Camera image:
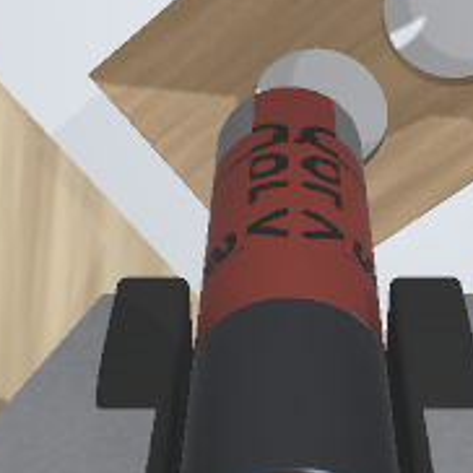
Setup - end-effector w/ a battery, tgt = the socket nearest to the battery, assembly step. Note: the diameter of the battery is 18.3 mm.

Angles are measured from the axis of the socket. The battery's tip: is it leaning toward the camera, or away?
toward

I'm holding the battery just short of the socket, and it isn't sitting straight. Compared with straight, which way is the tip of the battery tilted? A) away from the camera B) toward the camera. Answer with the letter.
B

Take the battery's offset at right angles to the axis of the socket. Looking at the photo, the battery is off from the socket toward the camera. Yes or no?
No

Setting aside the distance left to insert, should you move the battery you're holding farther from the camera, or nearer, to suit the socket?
Nearer

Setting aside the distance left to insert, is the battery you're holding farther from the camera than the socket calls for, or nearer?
Farther

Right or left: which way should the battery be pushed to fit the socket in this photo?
It should be pushed to the right.

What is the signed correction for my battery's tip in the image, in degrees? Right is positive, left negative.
10.5°

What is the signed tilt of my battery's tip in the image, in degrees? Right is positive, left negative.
-10.5°
